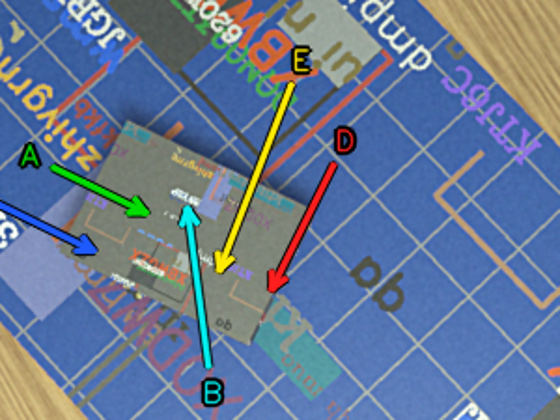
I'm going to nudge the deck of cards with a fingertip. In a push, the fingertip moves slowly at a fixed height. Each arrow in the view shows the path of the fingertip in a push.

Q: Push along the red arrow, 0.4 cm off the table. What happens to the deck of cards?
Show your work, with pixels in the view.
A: The push goes from (333, 164) to (271, 288).
In the view, it goes mostly down.
The center of mass is at (189, 234).
The push's line passes right of the center of mass.
Pushing down, right of the center of mass, turns it clockwise.
Answer: It slides, and turns clockwise by about 30° (seen from above).
